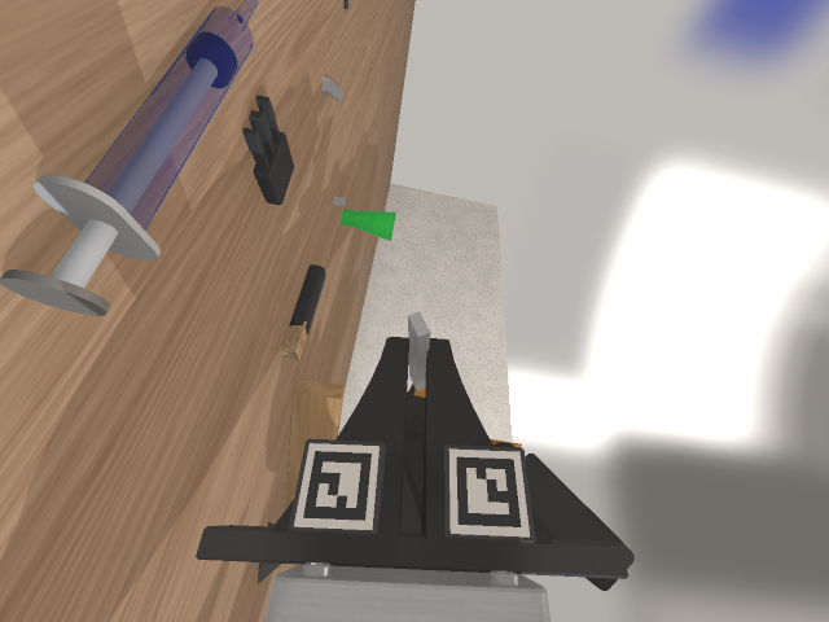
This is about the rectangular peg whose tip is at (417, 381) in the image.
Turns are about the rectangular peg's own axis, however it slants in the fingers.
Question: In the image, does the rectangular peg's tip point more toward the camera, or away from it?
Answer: away
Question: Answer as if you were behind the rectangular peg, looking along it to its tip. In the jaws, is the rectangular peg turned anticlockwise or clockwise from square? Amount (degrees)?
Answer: 25.5° anticlockwise
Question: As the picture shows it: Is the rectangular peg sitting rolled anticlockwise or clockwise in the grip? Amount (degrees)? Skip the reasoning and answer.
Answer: 25.5° anticlockwise
